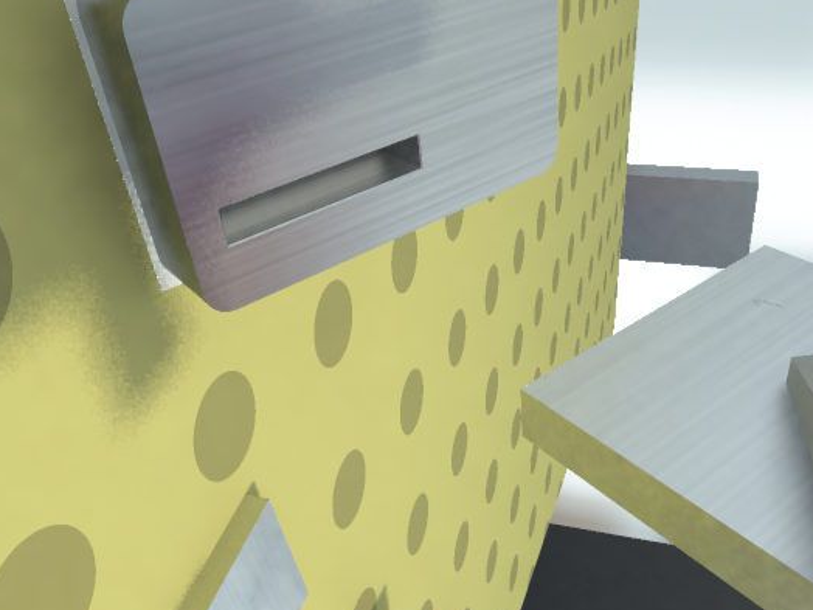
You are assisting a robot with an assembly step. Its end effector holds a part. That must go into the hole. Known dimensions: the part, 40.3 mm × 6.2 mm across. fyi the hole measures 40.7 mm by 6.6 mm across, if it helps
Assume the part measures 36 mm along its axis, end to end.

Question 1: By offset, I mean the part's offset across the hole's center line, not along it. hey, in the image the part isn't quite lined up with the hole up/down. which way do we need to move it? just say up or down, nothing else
down

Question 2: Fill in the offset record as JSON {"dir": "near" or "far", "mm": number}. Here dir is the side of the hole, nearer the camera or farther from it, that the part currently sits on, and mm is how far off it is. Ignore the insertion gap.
{"dir": "near", "mm": 6.9}
